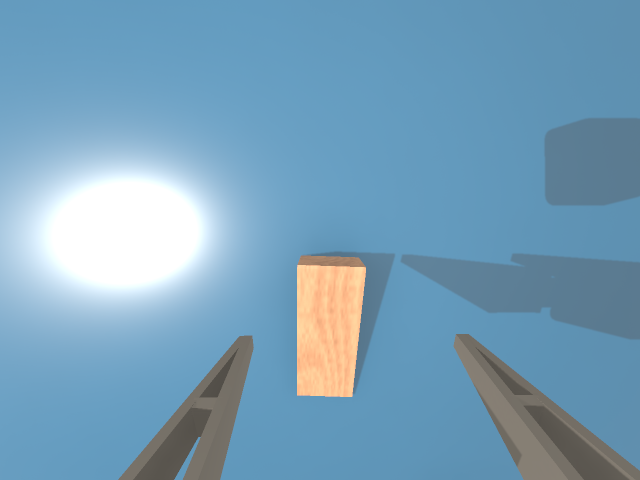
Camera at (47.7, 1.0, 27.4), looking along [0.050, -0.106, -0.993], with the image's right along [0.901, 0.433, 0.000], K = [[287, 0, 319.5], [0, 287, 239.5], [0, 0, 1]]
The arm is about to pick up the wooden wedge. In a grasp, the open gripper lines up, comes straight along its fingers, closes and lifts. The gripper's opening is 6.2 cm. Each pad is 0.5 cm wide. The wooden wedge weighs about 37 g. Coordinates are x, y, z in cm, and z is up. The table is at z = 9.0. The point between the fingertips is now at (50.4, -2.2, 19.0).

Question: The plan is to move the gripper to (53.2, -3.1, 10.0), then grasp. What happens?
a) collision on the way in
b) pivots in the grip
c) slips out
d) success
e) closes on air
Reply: a

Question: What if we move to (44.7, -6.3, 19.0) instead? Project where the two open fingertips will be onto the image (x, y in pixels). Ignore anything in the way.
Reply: (34, 380) and (232, 378)

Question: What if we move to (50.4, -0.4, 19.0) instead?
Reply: (277, 291) and (483, 289)

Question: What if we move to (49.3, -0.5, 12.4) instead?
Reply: (276, 246) and (393, 245)
